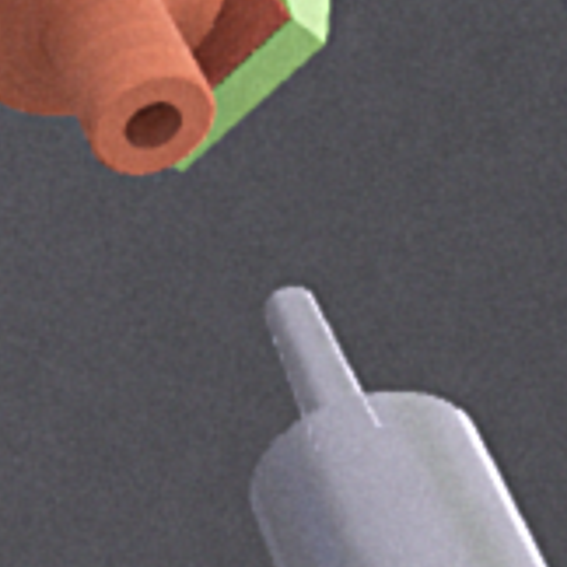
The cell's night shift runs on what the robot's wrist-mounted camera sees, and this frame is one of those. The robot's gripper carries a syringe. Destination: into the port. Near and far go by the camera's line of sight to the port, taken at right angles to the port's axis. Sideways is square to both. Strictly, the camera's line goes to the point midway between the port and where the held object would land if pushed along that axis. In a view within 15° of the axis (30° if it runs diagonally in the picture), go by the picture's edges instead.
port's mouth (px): [153, 125]
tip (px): [287, 305]
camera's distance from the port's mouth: 20.2 cm
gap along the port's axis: 29 mm
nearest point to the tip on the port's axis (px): [257, 330]
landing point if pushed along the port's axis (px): [179, 101]

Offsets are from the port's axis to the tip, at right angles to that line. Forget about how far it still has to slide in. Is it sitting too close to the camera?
Yes

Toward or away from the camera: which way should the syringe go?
Away from the camera

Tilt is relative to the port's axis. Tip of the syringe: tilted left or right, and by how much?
Right by 2°
